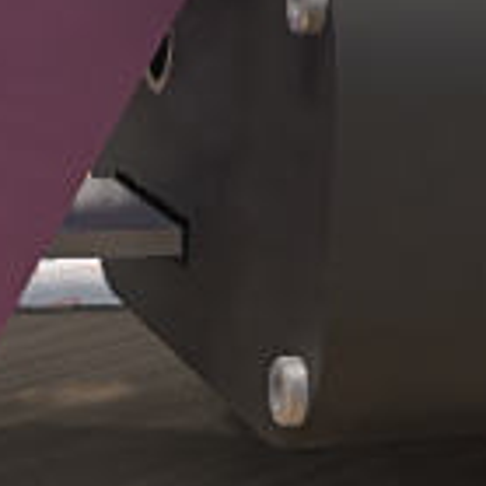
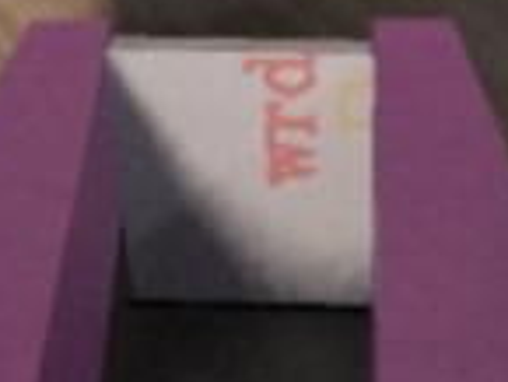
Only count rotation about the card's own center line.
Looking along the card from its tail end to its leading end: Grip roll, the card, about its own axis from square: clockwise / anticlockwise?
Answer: Clockwise
